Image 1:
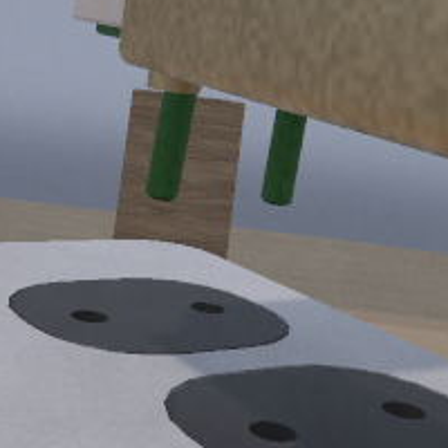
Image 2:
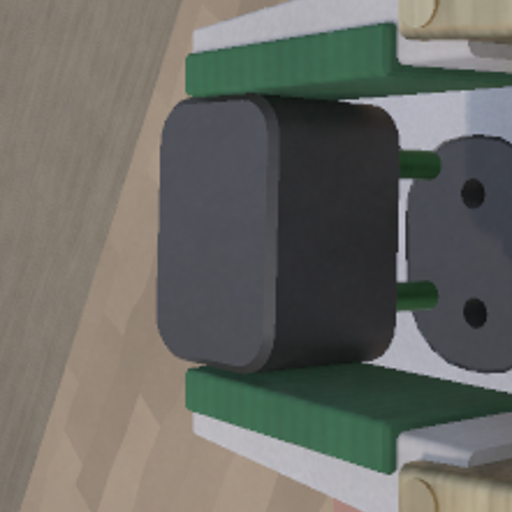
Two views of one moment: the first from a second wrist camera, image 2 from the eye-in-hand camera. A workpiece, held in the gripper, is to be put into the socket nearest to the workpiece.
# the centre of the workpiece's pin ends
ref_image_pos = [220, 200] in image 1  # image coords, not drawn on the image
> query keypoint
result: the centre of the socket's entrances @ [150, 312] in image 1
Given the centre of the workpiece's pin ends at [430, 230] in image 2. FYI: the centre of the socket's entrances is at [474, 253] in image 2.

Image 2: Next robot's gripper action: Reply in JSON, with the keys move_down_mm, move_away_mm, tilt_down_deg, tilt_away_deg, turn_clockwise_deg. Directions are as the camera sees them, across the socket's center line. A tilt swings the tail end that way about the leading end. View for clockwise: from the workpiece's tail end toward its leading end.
{"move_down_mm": 3.8, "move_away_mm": 6.6, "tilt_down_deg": 1, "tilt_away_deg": 4, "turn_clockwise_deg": -1}
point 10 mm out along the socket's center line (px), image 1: [160, 236]
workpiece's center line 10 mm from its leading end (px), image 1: [233, 125]
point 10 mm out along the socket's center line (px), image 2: [429, 256]
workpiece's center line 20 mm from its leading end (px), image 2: [332, 230]
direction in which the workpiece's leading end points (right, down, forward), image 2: [0.80, 0.03, 0.60]
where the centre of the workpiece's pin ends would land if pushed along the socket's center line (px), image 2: [505, 227]
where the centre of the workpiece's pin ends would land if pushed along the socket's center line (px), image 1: [204, 325]
